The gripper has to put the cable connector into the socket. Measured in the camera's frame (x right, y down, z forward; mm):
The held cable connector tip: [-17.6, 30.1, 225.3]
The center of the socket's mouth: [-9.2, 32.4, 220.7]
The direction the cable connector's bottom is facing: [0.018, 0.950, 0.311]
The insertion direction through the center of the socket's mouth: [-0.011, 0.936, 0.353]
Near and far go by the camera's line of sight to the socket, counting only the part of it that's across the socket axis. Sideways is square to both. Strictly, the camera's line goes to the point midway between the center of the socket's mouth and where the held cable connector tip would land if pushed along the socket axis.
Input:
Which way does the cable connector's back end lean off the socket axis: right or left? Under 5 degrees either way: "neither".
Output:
neither

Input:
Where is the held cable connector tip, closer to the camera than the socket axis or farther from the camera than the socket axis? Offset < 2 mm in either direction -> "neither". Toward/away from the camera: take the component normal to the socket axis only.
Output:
Farther

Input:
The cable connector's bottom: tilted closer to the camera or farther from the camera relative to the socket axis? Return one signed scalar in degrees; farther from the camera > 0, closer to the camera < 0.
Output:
-2.7

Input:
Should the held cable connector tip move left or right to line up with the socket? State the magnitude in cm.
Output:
0.81 cm right
